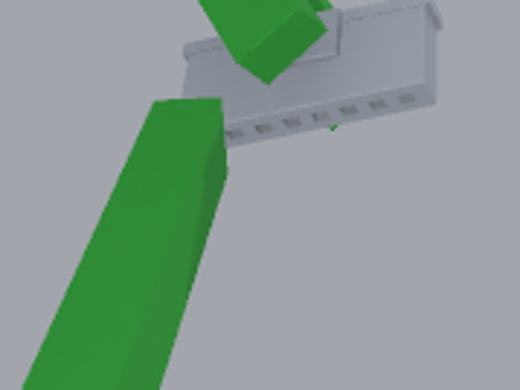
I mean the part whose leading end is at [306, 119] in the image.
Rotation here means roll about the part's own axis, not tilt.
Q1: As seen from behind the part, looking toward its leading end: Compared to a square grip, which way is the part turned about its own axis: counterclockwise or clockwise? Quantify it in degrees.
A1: 11° counterclockwise
